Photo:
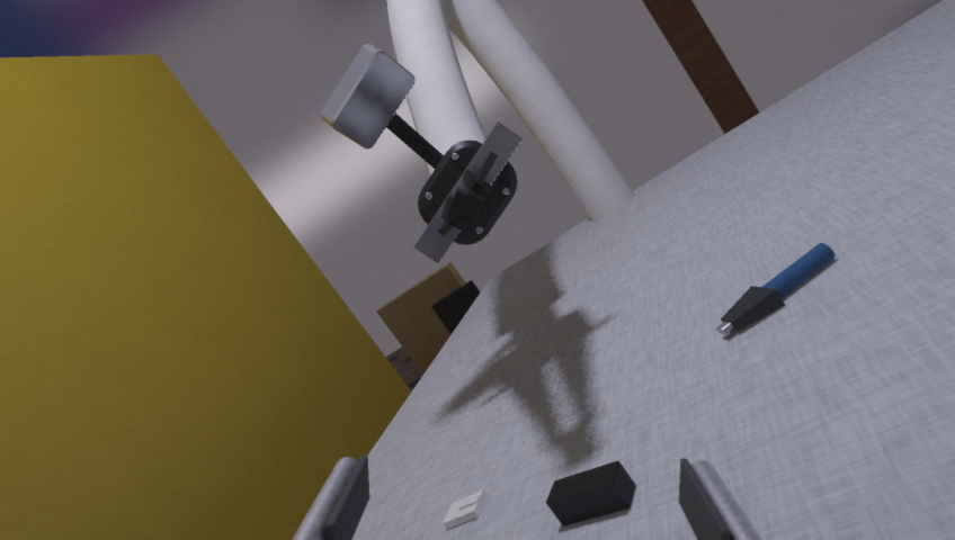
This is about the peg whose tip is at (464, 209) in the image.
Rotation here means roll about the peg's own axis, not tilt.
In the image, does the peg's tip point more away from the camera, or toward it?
Toward
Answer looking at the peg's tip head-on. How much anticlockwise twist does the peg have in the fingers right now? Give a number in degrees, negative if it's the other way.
15
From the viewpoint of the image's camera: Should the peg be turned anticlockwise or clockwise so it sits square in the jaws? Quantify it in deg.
Clockwise, 15°
